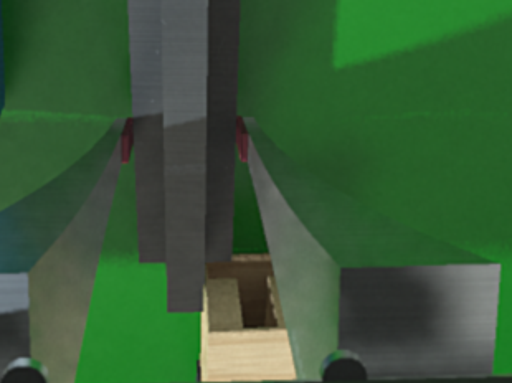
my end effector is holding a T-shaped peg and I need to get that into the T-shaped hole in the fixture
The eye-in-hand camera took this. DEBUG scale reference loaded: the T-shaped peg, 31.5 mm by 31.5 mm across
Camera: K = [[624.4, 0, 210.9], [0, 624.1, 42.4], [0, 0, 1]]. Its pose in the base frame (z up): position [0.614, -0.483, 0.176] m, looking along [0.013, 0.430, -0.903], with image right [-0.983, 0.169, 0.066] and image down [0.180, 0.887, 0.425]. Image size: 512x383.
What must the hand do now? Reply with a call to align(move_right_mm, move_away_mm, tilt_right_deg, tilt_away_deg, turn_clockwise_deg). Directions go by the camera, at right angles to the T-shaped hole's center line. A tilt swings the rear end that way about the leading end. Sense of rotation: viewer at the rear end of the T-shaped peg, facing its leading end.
align(23.5, 5.5, 0, -2, -1)
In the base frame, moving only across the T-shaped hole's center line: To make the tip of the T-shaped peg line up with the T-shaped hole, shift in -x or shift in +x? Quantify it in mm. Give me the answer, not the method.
-x, 23.5 mm
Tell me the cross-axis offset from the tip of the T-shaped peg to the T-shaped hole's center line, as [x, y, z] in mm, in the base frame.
[-23.5, 4.5, -3.0]
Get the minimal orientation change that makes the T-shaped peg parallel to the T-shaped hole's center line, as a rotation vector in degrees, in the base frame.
[-2, 0, 0]
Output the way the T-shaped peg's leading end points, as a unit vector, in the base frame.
[0.18, 0.98, 0.03]
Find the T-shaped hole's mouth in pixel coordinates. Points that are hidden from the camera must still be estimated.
(254, 289)
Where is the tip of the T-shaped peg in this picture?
(185, 274)
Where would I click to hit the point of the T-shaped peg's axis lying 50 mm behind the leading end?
(184, 145)
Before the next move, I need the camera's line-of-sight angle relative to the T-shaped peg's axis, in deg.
46.3°
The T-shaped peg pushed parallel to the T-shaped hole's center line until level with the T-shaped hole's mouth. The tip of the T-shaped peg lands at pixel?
(185, 299)
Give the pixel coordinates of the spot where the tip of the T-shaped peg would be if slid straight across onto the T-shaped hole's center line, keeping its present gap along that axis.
(256, 265)
